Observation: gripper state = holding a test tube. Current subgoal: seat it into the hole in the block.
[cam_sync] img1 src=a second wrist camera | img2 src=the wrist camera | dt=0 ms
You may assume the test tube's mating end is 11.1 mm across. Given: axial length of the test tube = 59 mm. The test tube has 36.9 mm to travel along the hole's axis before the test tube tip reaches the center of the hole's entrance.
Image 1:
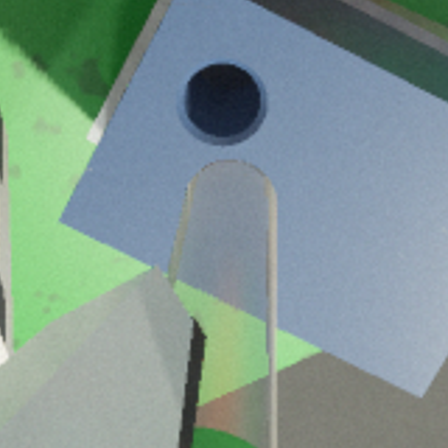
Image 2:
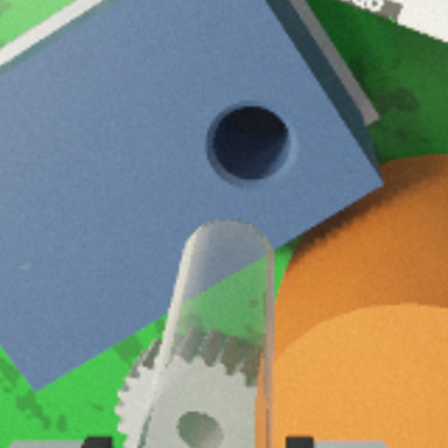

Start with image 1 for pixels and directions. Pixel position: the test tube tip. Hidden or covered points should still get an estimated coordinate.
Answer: [231, 200]

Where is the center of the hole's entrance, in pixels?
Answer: [221, 102]

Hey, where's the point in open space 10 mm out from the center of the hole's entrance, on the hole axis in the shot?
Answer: [217, 123]

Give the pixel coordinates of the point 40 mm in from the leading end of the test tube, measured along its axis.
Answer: [206, 404]

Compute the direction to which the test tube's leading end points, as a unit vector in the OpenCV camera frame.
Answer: [0.00, -0.18, 0.98]

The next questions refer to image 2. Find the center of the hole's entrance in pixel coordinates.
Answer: [251, 145]

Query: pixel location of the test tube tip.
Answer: [228, 259]

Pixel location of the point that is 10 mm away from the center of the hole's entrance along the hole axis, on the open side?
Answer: [249, 166]

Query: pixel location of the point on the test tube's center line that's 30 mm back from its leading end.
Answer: [212, 396]

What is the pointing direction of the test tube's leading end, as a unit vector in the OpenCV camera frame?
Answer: [0.00, -0.18, 0.98]

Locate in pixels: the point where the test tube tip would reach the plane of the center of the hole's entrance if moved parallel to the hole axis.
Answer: [240, 162]

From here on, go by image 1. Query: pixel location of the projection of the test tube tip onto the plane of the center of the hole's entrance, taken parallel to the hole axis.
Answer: [242, 103]

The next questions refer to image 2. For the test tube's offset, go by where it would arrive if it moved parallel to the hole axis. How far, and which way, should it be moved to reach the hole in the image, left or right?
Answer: 1 mm right

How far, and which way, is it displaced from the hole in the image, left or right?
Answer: 1 mm left

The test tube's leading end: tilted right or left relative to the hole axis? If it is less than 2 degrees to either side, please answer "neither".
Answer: neither

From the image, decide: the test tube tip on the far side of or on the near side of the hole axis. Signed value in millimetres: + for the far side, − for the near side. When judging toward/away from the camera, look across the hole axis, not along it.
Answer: +3

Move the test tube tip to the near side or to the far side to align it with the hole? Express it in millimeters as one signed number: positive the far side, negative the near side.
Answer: -3
